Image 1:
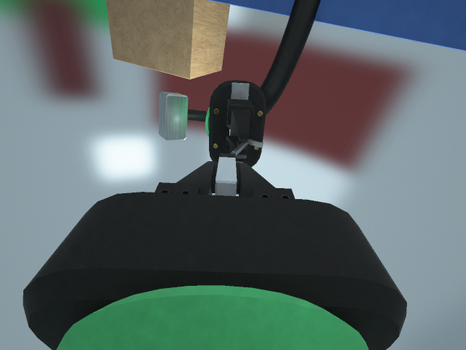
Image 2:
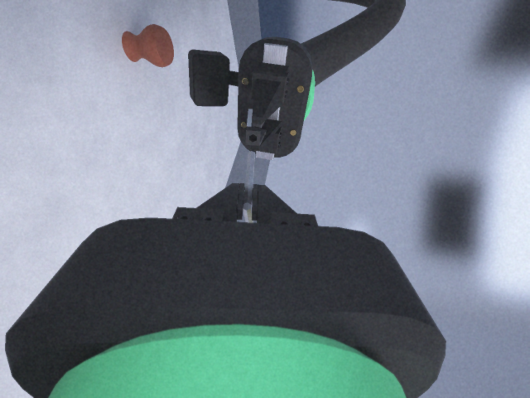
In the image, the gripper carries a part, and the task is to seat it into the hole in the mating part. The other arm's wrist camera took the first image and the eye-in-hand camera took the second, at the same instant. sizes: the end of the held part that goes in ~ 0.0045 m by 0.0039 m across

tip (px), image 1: [233, 154]
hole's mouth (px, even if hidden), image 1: [227, 160]
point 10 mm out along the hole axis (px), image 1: [227, 155]
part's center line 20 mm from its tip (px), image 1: [241, 146]
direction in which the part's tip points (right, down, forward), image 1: [-0.30, 0.37, -0.88]
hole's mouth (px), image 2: [252, 138]
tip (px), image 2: [251, 153]
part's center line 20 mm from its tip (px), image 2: [249, 181]
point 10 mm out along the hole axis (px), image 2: [252, 145]
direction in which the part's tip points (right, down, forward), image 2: [0.02, -0.83, 0.56]
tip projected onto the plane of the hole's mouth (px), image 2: [252, 144]
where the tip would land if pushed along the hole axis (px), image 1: [233, 160]
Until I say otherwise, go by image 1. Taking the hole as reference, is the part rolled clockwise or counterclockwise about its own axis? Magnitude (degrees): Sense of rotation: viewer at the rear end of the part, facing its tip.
Hard to tell from this view: somewhere between 20 degrees clockwise and 12 degrees counterclockwise. A closer look or another angle would help.
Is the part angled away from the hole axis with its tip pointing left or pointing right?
left
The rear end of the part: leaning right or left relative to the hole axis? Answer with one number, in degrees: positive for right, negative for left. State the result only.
18
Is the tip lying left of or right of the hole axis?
right
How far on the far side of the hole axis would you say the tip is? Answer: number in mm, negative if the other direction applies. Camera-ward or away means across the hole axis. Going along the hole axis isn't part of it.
-0.1
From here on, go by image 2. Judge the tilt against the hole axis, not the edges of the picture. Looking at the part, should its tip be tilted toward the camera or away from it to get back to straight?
away
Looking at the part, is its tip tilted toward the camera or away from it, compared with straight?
toward
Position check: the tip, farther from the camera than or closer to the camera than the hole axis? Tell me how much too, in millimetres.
4.0 mm farther
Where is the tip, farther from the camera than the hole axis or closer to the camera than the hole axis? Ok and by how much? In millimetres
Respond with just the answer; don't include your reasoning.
4.0 mm farther
